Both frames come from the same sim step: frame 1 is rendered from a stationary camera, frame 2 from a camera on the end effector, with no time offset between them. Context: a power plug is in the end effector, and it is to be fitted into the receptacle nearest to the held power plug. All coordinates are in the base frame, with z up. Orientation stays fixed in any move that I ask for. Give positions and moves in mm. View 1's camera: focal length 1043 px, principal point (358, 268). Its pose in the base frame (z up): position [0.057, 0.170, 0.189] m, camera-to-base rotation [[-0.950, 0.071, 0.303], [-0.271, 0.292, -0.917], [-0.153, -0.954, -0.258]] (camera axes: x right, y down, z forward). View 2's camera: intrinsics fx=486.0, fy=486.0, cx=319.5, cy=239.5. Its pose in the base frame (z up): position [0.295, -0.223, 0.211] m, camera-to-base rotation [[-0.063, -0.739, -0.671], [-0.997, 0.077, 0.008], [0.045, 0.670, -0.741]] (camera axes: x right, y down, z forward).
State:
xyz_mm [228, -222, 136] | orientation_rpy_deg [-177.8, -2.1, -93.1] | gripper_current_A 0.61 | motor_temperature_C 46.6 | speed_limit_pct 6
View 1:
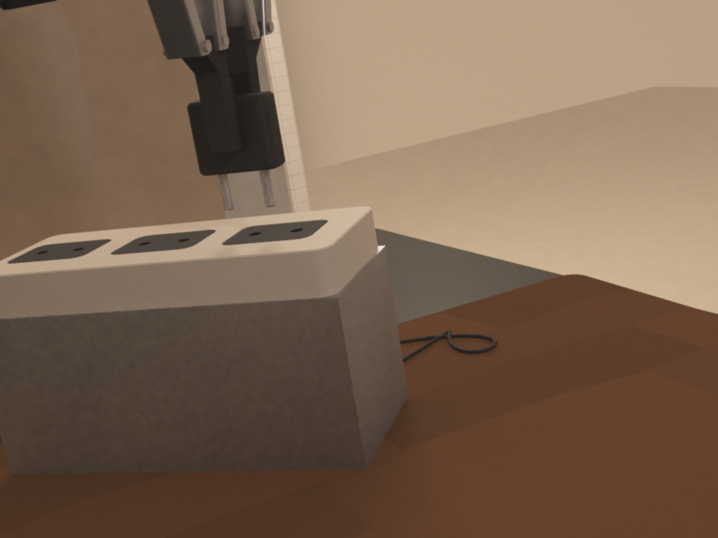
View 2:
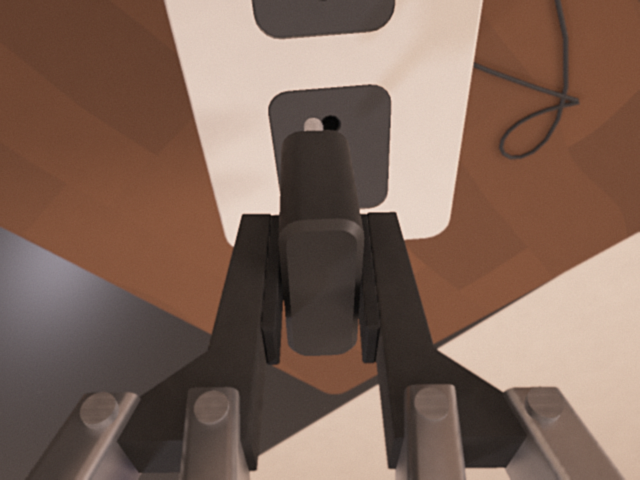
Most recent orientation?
[-177.8, -2.1, -93.1]

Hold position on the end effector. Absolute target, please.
[228, -222, 136]
